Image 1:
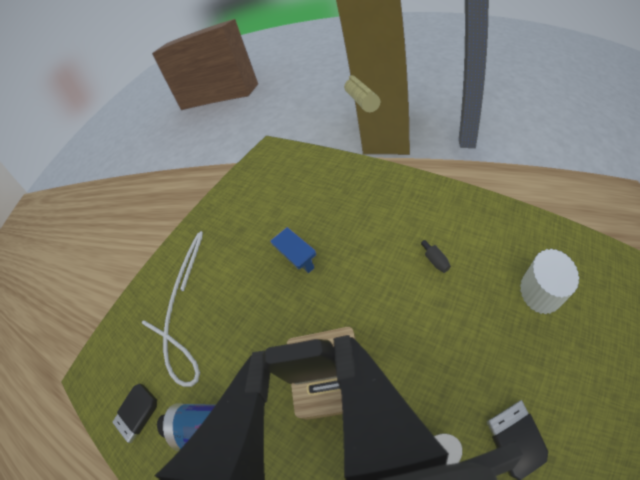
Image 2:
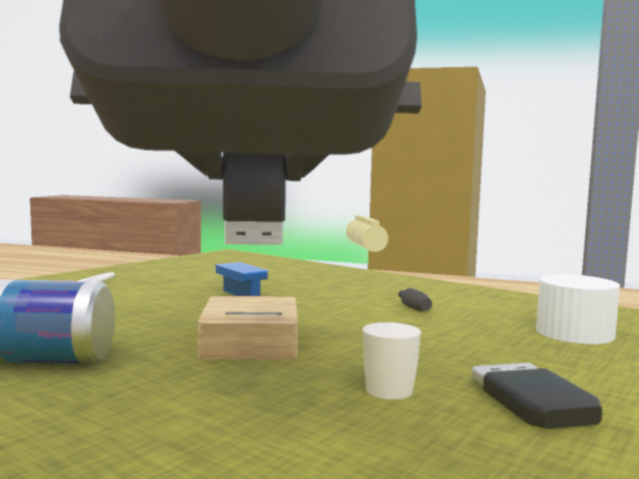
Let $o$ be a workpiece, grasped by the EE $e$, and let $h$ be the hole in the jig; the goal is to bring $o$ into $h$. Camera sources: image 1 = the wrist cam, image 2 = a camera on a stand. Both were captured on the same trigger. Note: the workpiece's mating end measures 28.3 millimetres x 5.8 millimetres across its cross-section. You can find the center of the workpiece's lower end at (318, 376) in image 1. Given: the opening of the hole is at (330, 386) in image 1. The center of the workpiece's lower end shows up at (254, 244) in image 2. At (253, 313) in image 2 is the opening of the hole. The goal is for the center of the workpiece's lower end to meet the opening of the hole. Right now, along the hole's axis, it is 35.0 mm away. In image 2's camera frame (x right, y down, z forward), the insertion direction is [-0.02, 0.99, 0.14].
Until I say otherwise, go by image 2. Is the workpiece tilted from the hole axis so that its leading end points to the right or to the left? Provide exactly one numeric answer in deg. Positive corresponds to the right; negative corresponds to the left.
0
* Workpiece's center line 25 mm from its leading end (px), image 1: (307, 365)
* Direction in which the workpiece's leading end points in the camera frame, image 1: [0.20, 0.59, 0.78]
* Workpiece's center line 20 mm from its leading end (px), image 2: (254, 203)
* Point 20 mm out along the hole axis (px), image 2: (254, 274)
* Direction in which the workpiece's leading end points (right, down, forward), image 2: [-0.02, 0.99, 0.14]
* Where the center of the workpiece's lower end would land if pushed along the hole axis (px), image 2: (253, 313)
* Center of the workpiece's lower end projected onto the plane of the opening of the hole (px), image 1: (329, 386)
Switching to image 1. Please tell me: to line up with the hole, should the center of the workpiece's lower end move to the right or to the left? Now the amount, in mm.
0.1 mm right
